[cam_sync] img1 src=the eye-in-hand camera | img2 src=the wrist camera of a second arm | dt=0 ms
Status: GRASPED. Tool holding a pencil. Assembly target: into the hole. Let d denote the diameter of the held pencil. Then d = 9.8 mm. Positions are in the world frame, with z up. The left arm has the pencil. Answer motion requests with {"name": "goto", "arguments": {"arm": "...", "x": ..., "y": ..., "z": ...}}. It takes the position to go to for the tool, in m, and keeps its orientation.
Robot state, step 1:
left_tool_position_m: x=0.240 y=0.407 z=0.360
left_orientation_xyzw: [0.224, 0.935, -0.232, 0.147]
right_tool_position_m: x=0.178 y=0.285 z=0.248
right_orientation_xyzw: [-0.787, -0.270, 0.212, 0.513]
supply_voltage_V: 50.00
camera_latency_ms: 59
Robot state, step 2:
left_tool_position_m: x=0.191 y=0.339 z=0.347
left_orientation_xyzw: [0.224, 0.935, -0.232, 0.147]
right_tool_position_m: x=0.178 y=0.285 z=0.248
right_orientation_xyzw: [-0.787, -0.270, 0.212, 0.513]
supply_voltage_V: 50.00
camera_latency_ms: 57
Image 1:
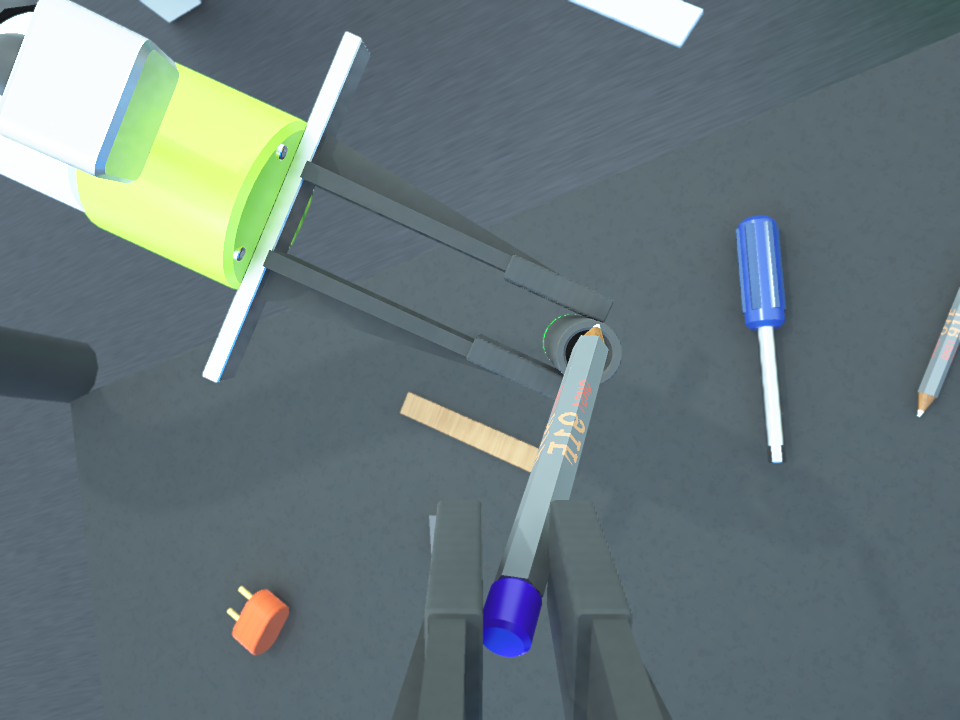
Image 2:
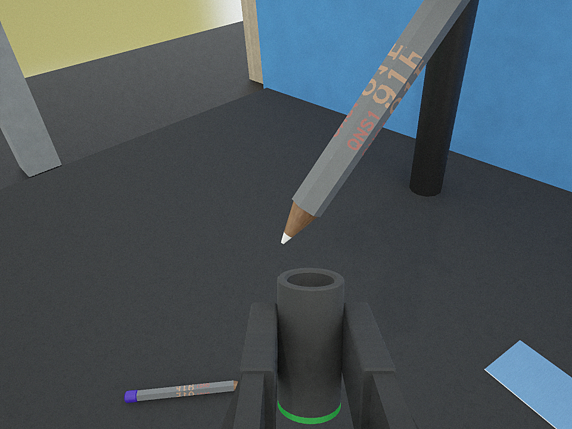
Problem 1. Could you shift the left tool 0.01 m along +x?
{"name": "goto", "arguments": {"arm": "left", "x": 0.201, "y": 0.339, "z": 0.347}}
